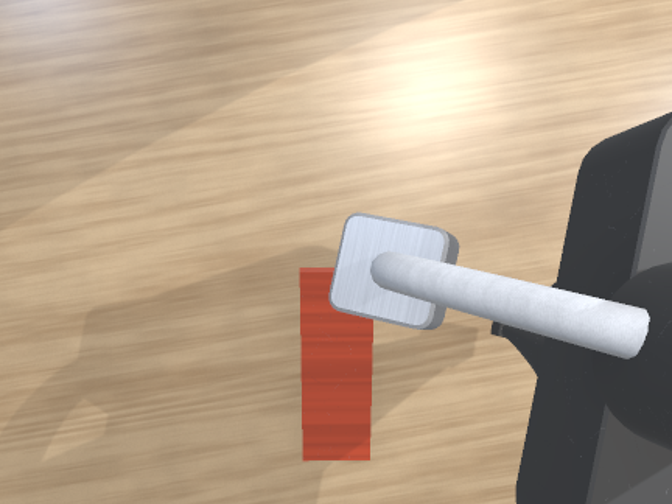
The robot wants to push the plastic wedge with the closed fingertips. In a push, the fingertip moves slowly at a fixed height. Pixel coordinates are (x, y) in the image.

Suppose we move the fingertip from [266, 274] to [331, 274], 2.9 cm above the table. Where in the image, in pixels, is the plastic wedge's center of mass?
[335, 338]

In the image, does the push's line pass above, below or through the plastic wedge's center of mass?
Above it

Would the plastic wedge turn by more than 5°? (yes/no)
yes
